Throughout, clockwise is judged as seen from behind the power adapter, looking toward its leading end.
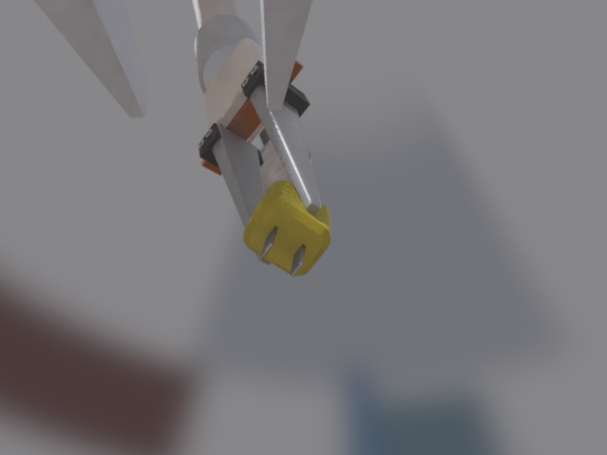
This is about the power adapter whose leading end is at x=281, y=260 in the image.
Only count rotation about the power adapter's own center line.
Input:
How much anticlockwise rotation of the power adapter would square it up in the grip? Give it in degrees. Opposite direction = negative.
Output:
+5
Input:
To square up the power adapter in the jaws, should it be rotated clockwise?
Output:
no
